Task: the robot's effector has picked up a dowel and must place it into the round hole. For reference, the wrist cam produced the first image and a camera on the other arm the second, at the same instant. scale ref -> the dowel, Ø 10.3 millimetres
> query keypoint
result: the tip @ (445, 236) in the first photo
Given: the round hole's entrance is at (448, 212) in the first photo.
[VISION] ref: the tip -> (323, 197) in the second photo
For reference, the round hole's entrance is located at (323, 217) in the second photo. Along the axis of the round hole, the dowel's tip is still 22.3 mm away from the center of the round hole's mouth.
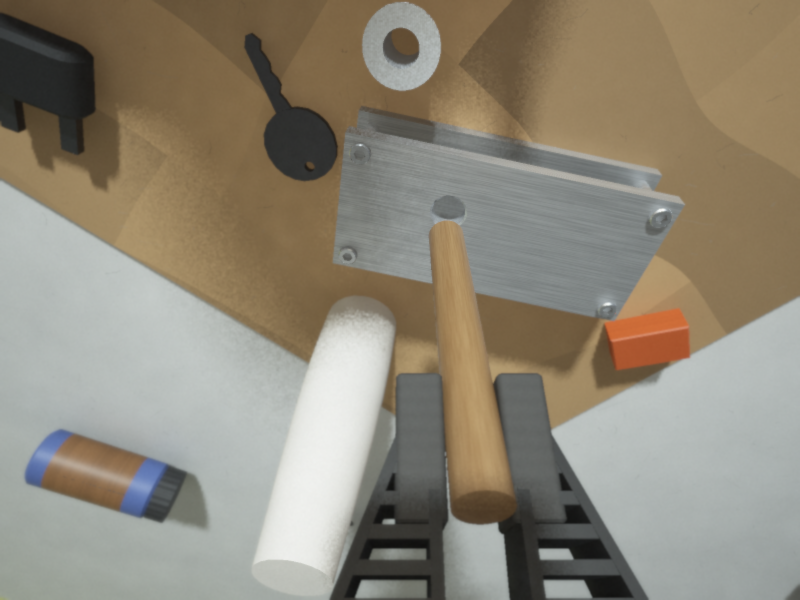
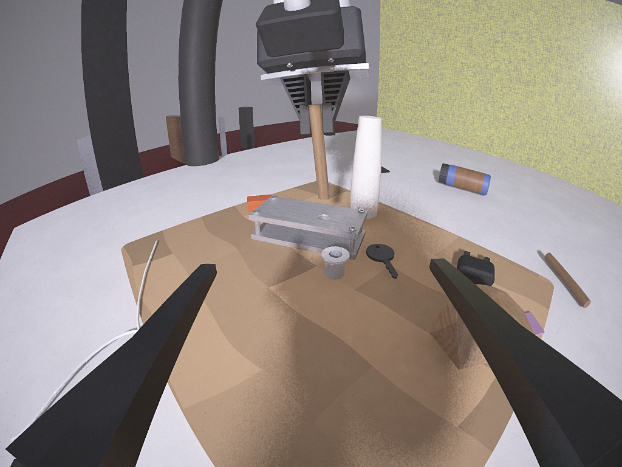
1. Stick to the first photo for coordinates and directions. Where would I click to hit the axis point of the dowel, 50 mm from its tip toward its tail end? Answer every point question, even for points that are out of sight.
(462, 354)
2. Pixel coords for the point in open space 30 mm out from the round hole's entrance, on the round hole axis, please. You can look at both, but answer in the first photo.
(444, 261)
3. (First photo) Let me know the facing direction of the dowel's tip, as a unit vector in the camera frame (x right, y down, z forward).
[0.00, -0.61, 0.79]
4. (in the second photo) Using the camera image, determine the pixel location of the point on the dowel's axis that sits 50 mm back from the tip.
(318, 143)
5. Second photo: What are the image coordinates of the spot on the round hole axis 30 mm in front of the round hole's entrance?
(324, 188)
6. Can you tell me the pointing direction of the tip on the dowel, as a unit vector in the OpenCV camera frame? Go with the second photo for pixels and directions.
[0.11, 0.87, 0.49]
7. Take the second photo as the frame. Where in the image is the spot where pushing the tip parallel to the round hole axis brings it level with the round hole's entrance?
(323, 219)
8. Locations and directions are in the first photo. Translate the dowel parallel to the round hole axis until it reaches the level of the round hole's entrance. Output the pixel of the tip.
(448, 201)
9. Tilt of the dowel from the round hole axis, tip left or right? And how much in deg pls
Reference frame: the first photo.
left, 6°
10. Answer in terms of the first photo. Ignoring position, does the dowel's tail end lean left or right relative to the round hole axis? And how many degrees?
right, 6°
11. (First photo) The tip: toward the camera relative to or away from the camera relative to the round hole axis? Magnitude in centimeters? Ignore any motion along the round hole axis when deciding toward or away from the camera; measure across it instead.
toward, 0.40 cm
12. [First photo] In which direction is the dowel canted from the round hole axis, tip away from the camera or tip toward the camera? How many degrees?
0°
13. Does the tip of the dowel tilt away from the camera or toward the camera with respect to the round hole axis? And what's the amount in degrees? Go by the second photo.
0°
